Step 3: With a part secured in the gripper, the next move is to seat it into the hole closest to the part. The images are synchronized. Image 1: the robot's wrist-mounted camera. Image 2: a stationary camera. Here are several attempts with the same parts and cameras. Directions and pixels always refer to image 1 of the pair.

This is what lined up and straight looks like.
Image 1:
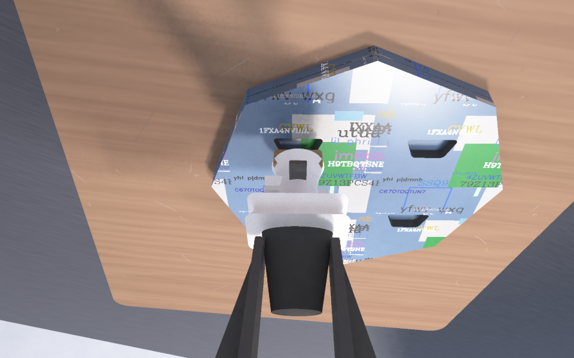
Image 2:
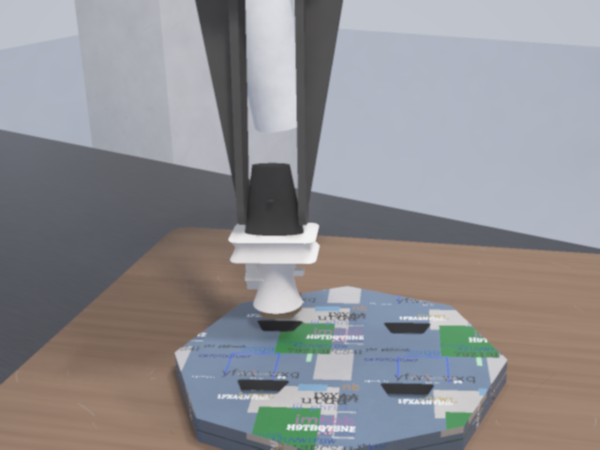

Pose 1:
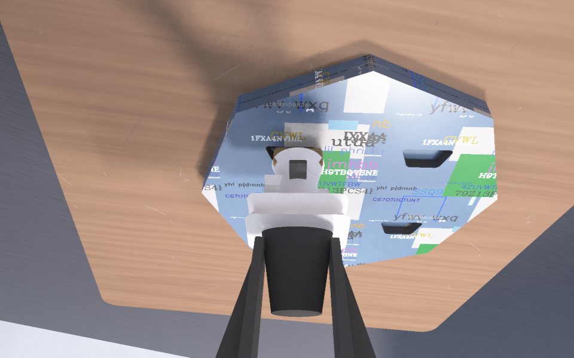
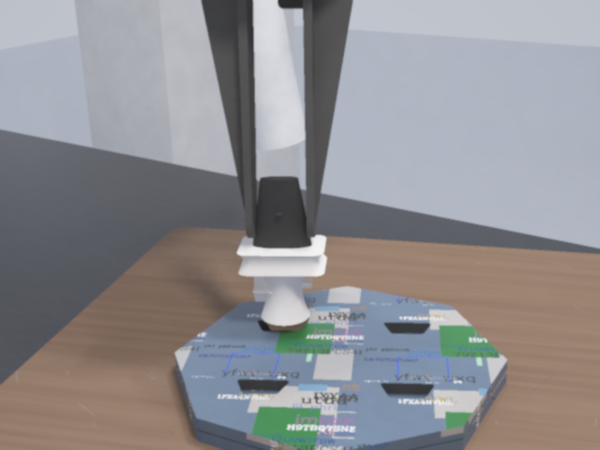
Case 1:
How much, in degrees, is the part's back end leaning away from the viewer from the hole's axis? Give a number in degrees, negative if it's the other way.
0
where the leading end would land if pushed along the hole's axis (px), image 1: x=298, y=155
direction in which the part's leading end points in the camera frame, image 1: [0.02, -0.76, 0.65]

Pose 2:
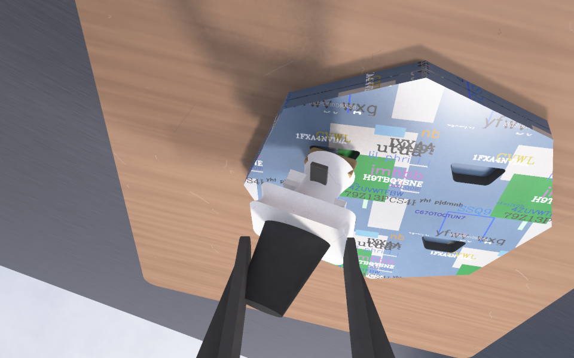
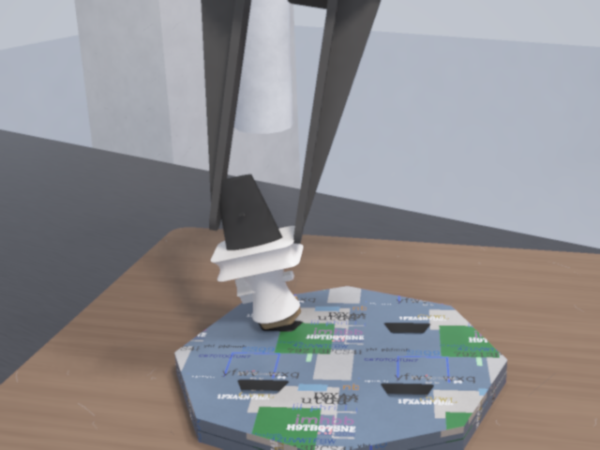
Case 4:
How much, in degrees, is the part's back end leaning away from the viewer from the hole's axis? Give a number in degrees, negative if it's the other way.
2
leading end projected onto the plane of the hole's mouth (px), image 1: x=334, y=157
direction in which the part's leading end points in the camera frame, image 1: [0.40, -0.71, 0.58]

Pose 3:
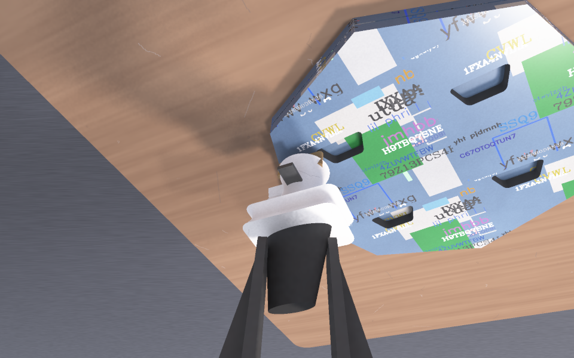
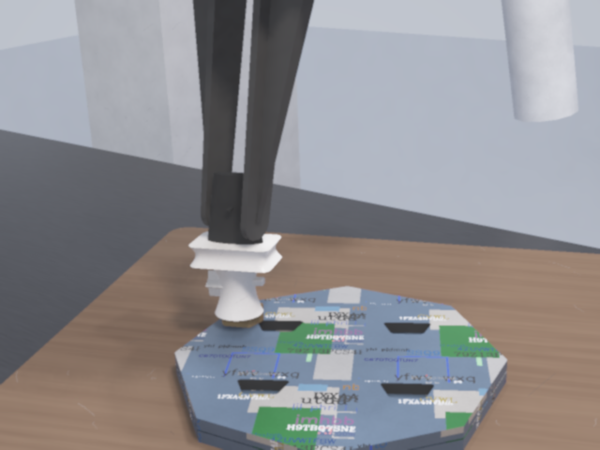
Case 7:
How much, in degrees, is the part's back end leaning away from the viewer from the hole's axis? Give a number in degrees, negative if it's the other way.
-3
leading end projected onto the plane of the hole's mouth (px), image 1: x=304, y=163
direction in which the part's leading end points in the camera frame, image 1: [0.08, -0.68, 0.73]

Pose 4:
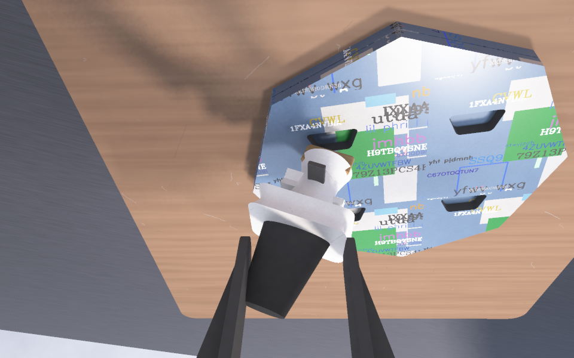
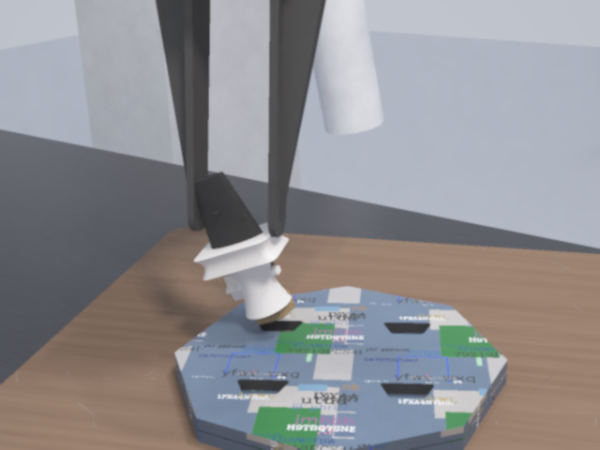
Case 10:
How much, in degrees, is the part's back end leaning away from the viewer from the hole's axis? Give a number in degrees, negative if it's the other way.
2
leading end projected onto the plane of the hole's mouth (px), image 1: x=330, y=147
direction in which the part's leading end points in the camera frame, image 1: [0.37, -0.74, 0.56]

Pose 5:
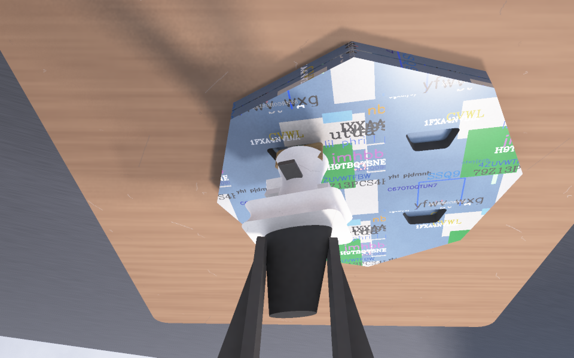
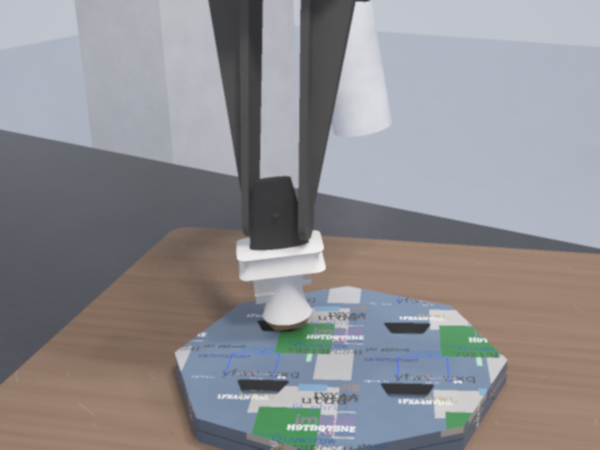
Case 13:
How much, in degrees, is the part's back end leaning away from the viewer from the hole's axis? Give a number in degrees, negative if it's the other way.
3
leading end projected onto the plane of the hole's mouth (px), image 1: x=302, y=152
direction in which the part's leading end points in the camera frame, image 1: [0.06, -0.78, 0.62]
